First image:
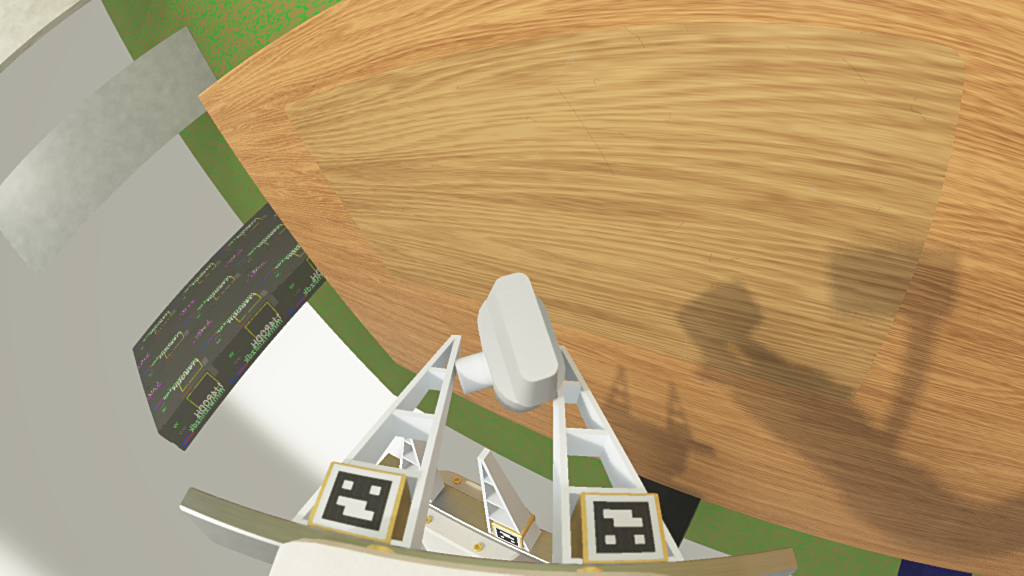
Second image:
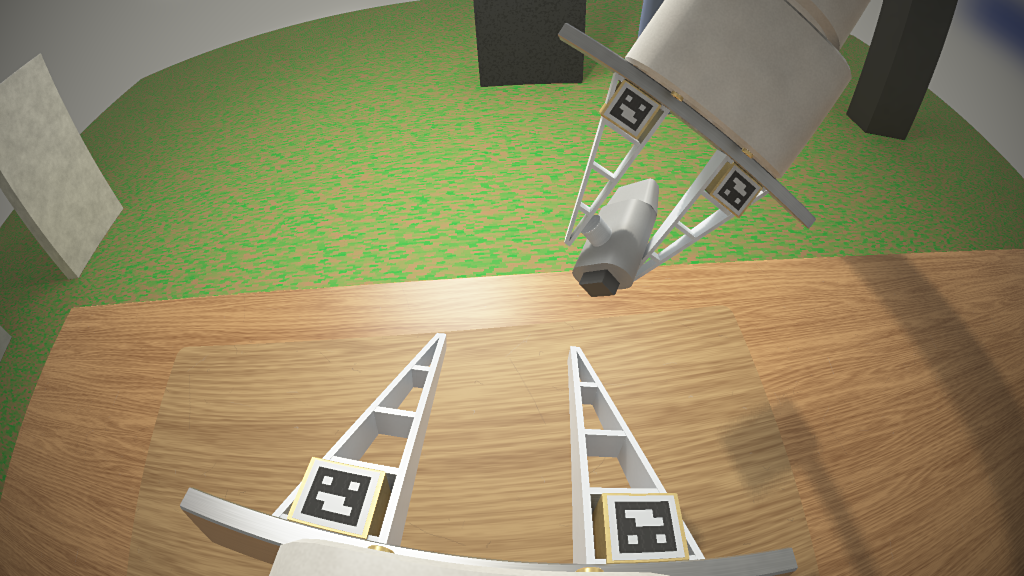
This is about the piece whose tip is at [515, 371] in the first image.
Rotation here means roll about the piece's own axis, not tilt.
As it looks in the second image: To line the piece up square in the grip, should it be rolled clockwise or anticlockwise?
Anticlockwise
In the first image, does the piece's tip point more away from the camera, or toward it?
Away
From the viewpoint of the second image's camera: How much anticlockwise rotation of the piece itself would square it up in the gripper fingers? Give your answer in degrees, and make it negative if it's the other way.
23
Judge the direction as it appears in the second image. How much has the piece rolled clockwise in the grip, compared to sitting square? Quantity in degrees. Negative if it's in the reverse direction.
23
